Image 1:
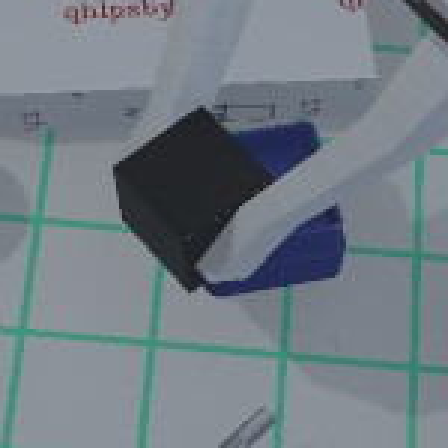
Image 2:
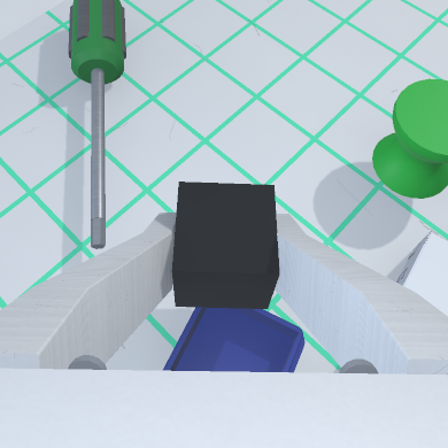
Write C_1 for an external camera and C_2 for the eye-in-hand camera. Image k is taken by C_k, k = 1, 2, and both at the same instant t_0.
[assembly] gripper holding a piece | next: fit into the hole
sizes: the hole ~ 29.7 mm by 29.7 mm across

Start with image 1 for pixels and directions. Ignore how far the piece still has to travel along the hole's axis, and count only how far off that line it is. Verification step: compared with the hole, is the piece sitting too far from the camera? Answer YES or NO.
NO
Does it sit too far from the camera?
No.
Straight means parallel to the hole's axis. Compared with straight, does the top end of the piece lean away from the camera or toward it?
toward
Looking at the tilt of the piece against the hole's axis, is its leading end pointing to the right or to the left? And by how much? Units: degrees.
Right, 6 deg
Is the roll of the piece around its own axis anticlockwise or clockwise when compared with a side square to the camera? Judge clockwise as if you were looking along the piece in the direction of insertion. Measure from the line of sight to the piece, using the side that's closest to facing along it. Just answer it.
Anticlockwise
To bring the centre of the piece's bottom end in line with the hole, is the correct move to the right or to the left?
Right
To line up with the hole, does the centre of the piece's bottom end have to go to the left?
No
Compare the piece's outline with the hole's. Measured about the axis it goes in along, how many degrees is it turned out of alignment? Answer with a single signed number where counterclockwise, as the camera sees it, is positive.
+26 degrees
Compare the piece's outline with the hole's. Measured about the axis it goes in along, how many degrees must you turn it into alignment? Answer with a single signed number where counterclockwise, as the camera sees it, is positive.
-26 degrees
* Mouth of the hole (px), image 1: (266, 182)
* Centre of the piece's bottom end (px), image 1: (199, 225)
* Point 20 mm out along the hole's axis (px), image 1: (271, 138)
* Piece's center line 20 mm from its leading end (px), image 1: (194, 183)
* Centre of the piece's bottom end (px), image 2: (222, 265)
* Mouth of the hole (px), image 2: (233, 355)
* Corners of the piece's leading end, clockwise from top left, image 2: (180, 225), (264, 227), (267, 309), (175, 306)
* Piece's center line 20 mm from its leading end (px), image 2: (225, 234)
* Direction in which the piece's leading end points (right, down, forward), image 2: [-0.05, 0.58, 0.81]
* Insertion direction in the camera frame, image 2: [0.00, 0.50, 0.87]
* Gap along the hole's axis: 8 mm
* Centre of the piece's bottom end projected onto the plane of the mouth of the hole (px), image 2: (222, 273)
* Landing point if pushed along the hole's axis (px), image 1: (197, 243)
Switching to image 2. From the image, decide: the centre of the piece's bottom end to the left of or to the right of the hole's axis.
Left
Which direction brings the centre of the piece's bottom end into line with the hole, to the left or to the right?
Right
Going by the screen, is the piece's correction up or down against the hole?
The correction is down on the screen.
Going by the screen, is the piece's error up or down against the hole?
The error is up on the screen.
